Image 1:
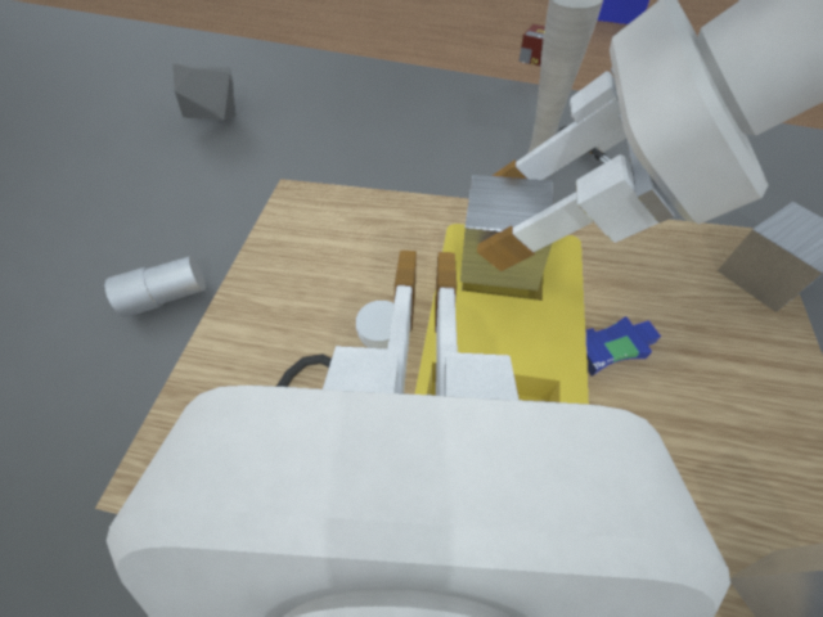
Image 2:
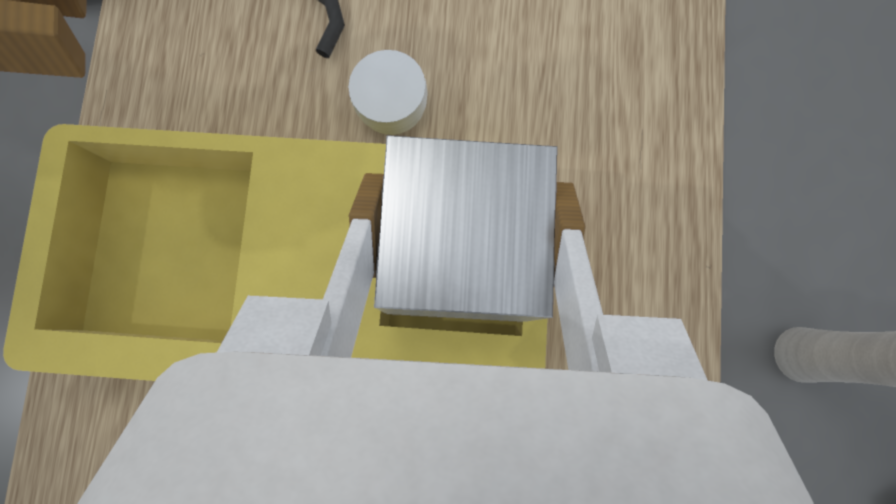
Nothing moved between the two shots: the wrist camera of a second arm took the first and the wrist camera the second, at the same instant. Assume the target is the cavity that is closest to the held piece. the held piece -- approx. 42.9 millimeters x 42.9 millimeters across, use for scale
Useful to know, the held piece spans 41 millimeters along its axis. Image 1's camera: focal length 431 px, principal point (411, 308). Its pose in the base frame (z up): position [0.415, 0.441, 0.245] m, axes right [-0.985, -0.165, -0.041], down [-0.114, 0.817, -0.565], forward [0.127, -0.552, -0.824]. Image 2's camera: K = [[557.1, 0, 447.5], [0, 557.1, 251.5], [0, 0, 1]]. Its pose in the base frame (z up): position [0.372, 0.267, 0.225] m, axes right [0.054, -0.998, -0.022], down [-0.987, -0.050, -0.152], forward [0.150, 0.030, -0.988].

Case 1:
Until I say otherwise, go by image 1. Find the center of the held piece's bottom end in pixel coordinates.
(500, 258)
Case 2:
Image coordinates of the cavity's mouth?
(504, 265)
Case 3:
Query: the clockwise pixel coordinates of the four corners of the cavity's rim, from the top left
(469, 233), (543, 241), (542, 300), (461, 290)
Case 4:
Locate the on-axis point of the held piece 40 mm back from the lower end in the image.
(510, 204)
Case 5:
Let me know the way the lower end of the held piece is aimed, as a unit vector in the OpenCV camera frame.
[0.03, 0.61, 0.79]
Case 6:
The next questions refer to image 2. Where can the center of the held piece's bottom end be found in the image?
(459, 249)
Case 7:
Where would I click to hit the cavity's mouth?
(455, 260)
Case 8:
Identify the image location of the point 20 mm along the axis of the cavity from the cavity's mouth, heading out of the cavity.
(454, 250)
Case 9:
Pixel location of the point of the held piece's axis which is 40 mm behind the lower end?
(467, 225)
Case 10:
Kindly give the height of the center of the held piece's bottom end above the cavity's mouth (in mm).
4 mm
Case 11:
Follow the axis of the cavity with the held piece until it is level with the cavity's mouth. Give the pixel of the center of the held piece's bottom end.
(459, 251)
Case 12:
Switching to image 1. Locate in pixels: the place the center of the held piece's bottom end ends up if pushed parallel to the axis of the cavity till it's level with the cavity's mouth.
(499, 263)
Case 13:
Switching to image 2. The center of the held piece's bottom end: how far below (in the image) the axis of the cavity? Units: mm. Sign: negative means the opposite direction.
-3
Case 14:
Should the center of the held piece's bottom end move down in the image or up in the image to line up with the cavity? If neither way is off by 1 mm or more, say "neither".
Down
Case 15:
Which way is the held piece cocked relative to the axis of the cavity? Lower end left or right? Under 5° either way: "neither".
neither
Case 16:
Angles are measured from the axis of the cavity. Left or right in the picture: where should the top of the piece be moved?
Left
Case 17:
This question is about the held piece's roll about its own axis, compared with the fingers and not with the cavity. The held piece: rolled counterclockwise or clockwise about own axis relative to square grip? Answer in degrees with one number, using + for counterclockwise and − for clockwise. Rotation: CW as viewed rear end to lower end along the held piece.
0
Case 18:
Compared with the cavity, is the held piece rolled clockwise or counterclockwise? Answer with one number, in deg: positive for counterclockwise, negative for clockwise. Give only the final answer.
+1
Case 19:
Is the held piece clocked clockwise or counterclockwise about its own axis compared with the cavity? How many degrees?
Counterclockwise, 1°
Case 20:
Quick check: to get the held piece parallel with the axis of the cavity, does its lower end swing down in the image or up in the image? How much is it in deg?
0°
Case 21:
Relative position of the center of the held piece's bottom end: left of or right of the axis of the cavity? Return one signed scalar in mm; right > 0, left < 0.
+1
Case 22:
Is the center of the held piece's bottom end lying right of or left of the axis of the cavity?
Right
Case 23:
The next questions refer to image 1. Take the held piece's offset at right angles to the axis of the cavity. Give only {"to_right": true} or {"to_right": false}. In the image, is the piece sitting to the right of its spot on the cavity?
{"to_right": false}
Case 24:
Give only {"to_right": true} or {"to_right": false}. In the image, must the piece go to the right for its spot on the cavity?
{"to_right": true}
